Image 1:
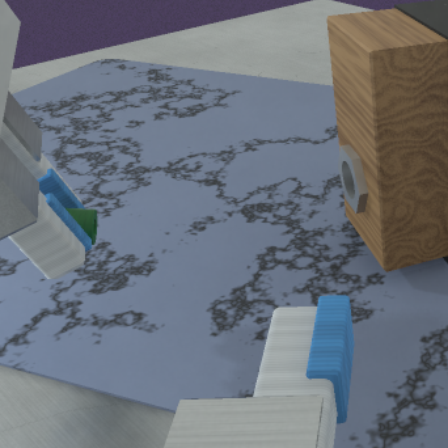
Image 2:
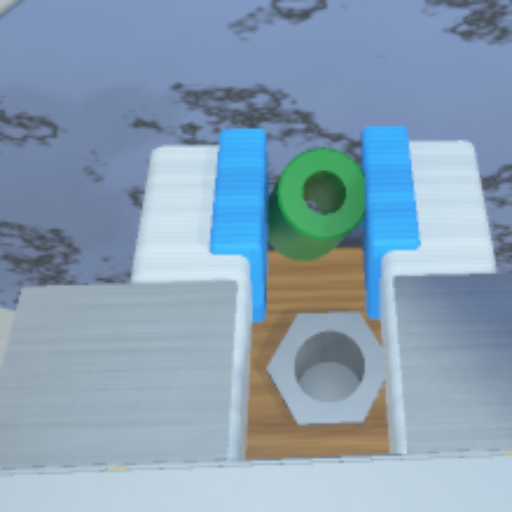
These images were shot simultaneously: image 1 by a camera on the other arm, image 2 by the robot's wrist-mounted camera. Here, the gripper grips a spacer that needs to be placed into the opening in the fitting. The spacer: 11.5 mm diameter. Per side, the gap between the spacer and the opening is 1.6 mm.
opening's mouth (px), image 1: [348, 180]
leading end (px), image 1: [94, 227]
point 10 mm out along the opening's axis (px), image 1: [322, 185]
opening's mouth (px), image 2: [329, 366]
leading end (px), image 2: [303, 219]
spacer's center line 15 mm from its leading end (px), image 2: [321, 196]
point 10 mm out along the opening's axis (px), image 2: [329, 351]
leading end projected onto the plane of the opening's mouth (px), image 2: [309, 387]
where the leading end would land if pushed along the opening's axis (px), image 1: [350, 174]
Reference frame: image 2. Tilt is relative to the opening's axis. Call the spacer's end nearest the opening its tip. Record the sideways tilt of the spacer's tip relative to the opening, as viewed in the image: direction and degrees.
Left, 9°
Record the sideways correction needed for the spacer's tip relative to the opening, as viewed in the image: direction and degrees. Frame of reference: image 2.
Right, 9°
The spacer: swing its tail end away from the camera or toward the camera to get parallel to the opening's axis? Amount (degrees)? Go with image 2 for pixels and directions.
away, 13°
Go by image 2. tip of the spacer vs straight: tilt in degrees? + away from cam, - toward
+13°
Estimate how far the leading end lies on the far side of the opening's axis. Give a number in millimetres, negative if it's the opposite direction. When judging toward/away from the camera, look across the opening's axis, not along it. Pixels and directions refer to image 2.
-4.3
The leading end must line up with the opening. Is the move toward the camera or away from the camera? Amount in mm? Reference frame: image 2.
away, 4.3 mm
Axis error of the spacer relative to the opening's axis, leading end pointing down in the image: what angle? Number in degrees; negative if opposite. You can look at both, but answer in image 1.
16
